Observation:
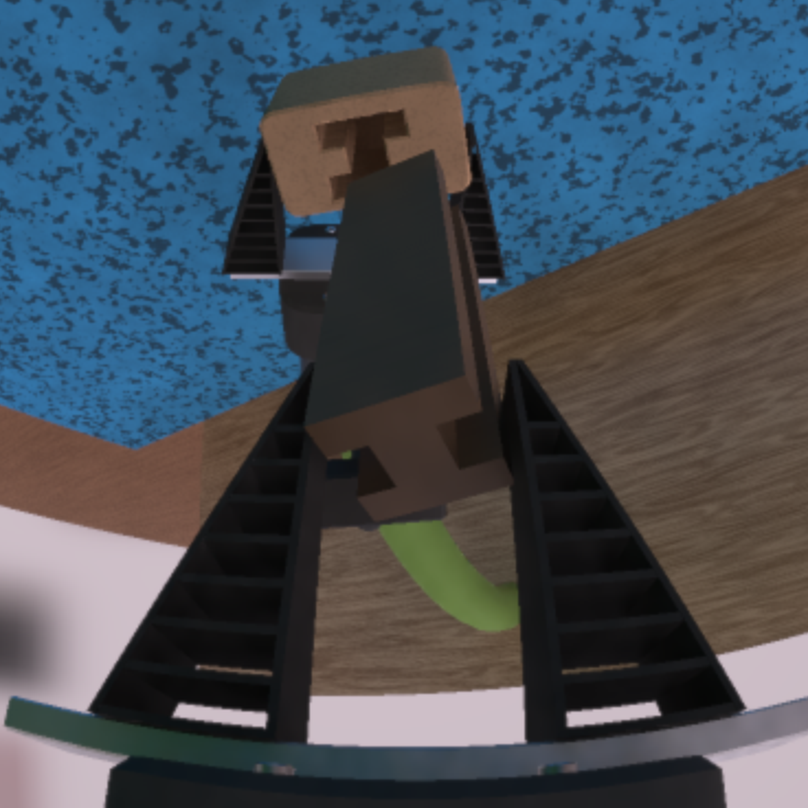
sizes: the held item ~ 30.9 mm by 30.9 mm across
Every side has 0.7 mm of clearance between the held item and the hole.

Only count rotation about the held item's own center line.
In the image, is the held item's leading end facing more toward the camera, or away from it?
Away

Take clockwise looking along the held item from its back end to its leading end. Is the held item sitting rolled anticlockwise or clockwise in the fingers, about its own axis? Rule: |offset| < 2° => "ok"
Anticlockwise

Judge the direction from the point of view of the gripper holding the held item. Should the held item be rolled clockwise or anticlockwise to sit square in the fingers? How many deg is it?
22° clockwise

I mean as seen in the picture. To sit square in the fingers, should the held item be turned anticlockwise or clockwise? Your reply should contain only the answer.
Clockwise

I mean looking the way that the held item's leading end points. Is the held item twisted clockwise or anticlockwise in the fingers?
Anticlockwise
